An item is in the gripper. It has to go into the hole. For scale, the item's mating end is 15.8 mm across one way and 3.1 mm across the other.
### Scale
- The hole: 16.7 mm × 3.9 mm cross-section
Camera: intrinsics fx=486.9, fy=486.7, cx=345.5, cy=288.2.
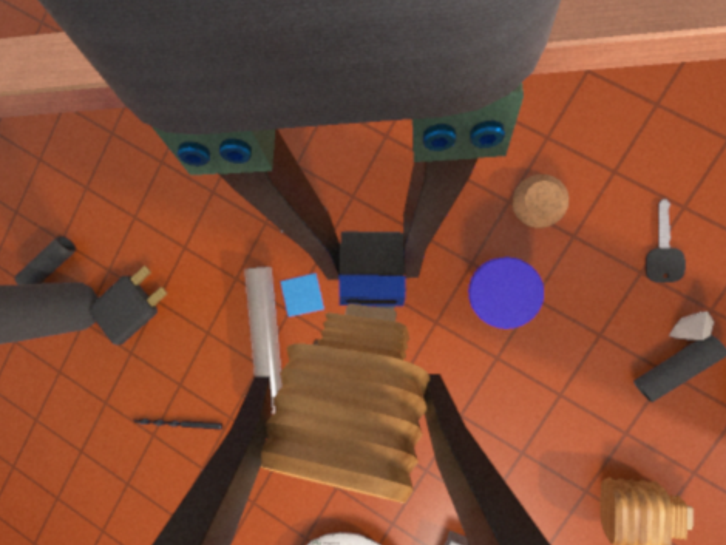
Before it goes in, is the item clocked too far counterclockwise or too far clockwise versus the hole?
counterclockwise
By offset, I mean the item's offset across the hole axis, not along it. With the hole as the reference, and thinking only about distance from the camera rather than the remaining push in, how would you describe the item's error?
Closer to the camera than the target
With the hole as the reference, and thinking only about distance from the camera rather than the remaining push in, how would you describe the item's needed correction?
Further from the camera
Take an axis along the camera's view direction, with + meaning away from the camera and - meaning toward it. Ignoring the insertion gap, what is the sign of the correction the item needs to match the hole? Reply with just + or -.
+
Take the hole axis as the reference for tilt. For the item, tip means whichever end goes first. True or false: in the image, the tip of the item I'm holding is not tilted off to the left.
True
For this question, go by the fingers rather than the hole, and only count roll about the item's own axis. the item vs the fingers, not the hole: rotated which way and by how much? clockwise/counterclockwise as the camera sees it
counterclockwise, 11.8°
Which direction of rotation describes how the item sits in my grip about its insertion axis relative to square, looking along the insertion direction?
Counterclockwise
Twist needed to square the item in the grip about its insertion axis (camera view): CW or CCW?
CW
